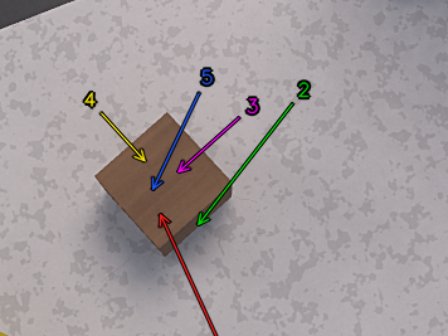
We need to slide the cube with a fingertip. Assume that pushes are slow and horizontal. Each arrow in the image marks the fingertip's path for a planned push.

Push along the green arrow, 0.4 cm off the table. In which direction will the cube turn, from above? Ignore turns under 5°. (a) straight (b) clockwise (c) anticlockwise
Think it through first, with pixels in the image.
The push goes from [292, 103] to [198, 224].
In the image, it goes mostly down.
The center of mass is at [166, 186]. Projected to the push's height, it's at [167, 192].
The push's line passes right of the center of mass.
Pushing down, right of the center of mass, turns it clockwise.
Answer: b
